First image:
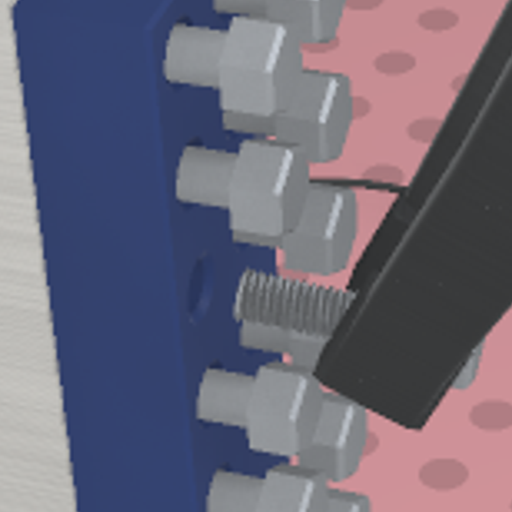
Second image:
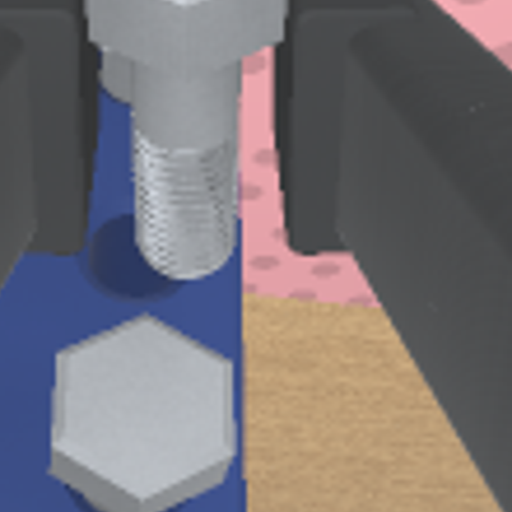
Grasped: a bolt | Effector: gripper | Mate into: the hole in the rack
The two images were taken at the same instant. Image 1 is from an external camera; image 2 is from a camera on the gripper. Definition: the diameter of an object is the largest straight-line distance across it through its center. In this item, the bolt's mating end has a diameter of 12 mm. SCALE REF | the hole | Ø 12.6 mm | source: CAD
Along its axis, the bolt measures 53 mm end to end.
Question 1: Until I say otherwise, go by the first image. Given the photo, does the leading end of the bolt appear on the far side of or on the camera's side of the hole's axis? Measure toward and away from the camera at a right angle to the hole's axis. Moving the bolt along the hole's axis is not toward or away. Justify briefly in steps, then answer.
The first image: tip at x=241, y=294, hole at x=201, y=287
The second image: tip at x=186, y=241, hole at x=136, y=248
Let g be the gap along the axis, d the offset away from the first image's camera, and s the offset downward in the first image
s ≈ -0.2 mm
In the first image it looks 8.8 mm out along the axis: 0.94 g + 0.33 d = 8.8
In the second image it looks 5.8 mm across the axis (right is positive): -0.84 d + 0.55 s = 5.8
Solving: g = 11.8 mm, d = -7.0 mm
Answer: camera's side
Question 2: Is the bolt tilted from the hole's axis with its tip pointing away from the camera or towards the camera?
towards
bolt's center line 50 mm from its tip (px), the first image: x=467, y=342
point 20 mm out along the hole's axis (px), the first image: x=286, y=302
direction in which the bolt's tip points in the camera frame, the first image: [-0.96, -0.22, 0.19]
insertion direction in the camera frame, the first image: [-0.92, -0.19, 0.35]
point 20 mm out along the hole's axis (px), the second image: x=148, y=173
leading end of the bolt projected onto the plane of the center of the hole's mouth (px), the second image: x=176, y=282
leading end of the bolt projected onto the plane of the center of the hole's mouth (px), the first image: x=190, y=285
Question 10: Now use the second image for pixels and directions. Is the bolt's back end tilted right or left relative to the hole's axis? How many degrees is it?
left, 7 deg
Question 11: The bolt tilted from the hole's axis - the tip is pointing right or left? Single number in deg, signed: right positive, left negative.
7
